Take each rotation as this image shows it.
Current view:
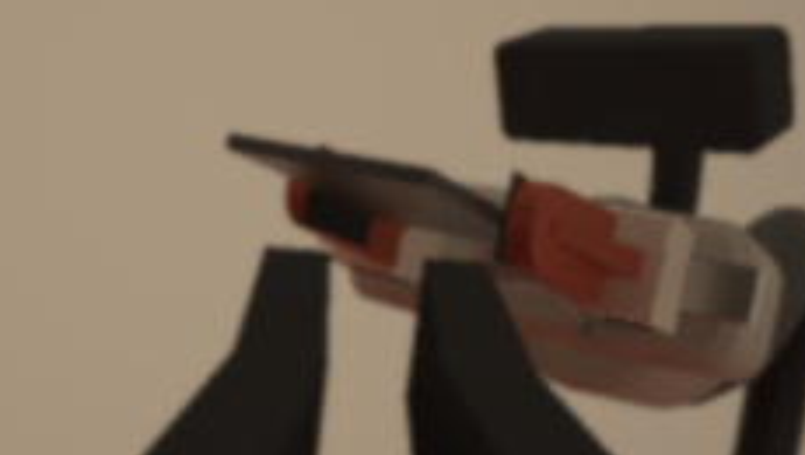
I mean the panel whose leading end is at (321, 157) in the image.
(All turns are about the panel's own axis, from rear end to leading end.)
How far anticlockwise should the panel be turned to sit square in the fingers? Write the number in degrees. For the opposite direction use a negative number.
+2
